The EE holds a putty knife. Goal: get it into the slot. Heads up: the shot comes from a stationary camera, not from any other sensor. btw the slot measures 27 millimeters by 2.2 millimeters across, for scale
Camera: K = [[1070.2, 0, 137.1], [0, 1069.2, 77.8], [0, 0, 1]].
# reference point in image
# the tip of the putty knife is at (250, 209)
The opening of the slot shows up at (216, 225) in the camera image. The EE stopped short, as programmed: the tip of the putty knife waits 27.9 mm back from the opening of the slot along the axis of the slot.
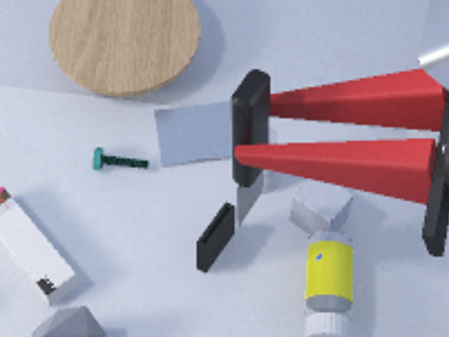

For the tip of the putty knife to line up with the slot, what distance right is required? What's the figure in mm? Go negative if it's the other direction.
-18.3
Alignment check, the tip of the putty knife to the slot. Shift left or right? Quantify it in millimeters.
18.3 mm left
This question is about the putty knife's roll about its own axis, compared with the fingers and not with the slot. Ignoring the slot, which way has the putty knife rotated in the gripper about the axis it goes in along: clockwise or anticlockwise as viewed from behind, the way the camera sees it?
clockwise
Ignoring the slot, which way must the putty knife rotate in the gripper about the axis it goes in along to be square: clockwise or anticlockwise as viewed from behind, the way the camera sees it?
anticlockwise
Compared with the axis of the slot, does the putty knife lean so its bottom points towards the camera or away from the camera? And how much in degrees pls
1.2° towards
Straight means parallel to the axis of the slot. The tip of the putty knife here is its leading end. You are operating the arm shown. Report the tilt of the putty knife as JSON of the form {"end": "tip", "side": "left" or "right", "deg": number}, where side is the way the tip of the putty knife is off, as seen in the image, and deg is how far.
{"end": "tip", "side": "right", "deg": 2.3}
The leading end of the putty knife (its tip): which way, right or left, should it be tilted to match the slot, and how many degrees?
Left, 2.3°
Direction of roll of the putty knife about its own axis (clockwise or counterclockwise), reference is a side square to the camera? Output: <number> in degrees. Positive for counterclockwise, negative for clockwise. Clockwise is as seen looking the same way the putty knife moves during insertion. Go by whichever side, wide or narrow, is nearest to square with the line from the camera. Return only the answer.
-29.3
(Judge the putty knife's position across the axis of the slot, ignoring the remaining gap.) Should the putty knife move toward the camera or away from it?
away
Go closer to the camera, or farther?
Farther.
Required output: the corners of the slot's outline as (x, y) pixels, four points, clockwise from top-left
(227, 206), (230, 208), (205, 244), (201, 242)
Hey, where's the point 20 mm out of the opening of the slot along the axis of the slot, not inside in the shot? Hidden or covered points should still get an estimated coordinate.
(216, 208)
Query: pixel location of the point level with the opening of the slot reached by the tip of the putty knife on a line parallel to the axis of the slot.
(248, 232)
